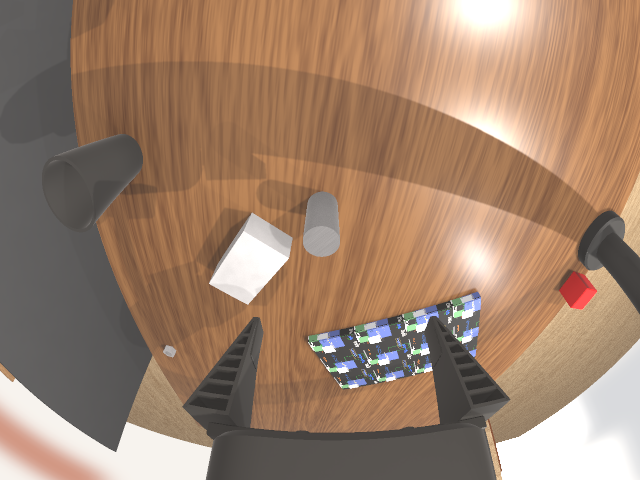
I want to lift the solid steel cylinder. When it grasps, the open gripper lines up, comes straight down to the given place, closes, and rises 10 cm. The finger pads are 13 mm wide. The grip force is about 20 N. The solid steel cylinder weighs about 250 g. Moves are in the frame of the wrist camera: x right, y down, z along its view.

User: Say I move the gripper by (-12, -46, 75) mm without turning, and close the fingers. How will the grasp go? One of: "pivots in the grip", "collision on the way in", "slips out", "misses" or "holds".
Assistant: holds
